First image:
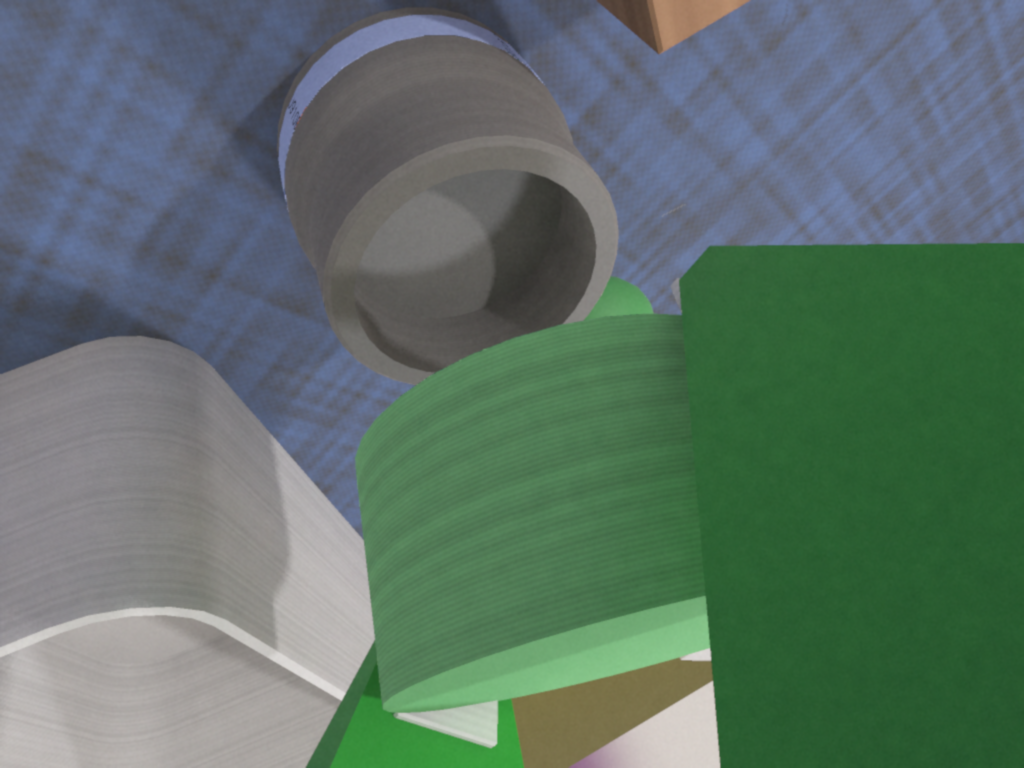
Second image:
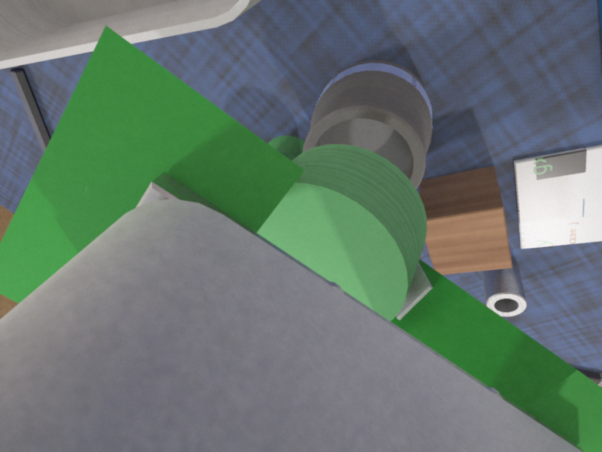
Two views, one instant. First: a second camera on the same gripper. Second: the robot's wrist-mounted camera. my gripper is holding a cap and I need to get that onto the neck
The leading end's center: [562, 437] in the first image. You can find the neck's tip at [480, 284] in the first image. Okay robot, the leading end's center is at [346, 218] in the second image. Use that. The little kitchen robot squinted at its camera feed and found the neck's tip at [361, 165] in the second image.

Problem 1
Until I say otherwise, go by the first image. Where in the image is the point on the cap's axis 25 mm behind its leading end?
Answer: [617, 626]
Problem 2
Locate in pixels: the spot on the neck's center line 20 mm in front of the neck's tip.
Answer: [521, 368]
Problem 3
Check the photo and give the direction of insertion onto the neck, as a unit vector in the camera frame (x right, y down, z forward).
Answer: [-0.32, -0.71, 0.62]
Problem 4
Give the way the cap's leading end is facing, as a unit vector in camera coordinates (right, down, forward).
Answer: [-0.22, -0.85, 0.48]
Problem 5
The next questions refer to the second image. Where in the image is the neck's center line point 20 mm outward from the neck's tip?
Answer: [354, 194]
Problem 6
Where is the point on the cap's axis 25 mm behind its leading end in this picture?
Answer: [318, 260]
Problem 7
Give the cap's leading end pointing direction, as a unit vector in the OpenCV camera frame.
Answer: [0.43, -0.52, 0.74]
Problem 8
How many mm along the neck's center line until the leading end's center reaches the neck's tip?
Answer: 33 mm
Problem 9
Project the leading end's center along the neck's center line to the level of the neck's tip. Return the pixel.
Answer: [358, 168]
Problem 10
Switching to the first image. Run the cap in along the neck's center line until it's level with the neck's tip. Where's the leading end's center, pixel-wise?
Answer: [489, 287]
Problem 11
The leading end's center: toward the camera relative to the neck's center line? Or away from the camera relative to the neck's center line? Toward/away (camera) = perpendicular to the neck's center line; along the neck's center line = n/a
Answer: Away
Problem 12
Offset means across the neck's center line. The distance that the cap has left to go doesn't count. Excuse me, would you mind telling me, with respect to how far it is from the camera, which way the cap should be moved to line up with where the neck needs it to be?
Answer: Nearer the camera
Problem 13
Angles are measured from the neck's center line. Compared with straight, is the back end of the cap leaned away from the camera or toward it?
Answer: Away from the camera
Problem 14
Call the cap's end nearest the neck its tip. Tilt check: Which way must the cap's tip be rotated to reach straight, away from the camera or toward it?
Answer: The tip must be rotated 9° away from the camera.
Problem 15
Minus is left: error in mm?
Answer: 1 mm
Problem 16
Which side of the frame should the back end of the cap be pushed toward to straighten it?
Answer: Right
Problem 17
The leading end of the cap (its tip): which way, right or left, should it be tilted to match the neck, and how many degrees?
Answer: Left, 9°
